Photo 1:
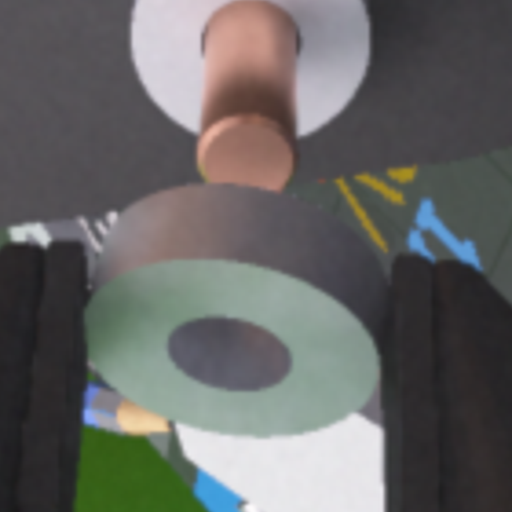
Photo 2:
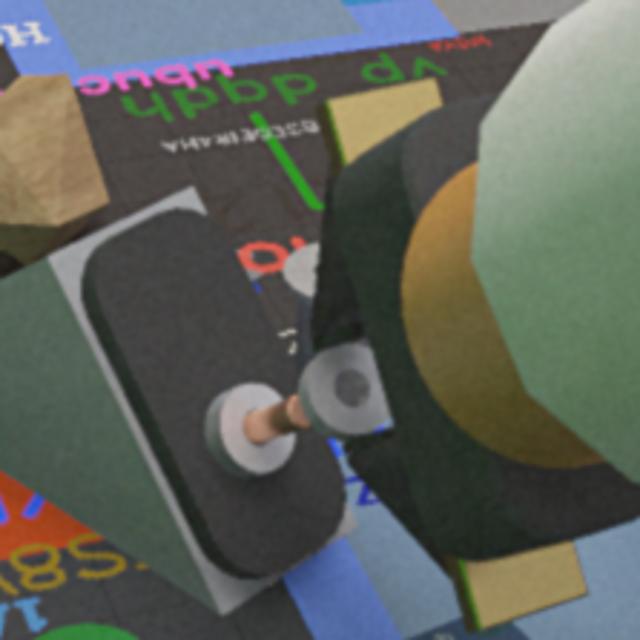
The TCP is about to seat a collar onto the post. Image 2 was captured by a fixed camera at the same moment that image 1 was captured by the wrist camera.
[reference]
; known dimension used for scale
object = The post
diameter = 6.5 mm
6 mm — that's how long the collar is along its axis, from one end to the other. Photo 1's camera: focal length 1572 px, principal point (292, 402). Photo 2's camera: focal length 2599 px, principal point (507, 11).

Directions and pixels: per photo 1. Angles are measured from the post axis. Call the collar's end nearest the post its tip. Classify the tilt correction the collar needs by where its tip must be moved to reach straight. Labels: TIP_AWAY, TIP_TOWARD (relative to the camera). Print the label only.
TIP_AWAY

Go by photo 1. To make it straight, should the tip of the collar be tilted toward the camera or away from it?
The tip should be tilted 14° away from the camera.

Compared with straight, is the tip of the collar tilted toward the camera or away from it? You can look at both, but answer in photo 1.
The tip is tilted 14° toward the camera.

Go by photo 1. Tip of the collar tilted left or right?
Right

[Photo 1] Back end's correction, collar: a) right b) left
a
